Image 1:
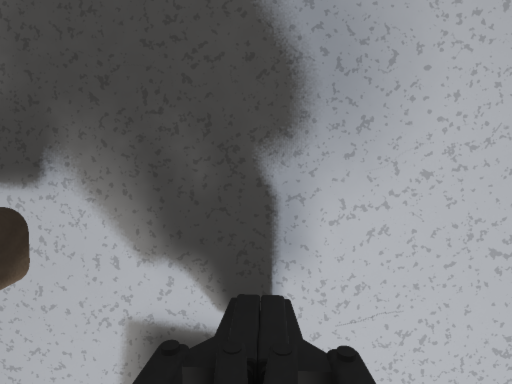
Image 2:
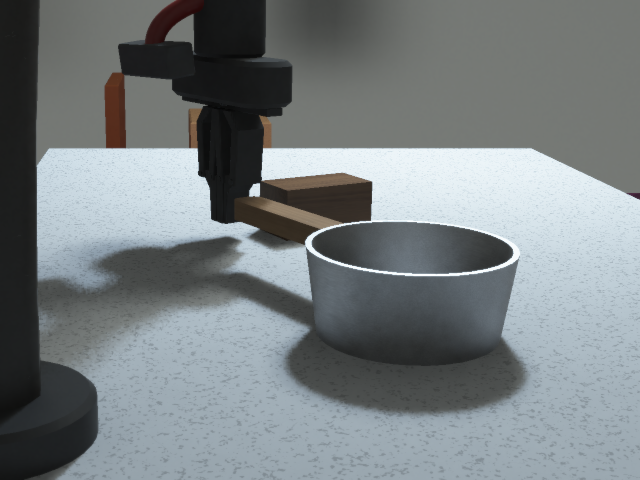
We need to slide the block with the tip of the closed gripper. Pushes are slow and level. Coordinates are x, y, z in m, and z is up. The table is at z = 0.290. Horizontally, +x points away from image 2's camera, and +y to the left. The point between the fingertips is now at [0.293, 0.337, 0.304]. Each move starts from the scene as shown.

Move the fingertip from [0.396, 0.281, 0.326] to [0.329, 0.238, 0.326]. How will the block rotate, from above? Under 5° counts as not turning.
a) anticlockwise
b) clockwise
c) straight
b

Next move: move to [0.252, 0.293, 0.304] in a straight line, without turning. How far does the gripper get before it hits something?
All the way
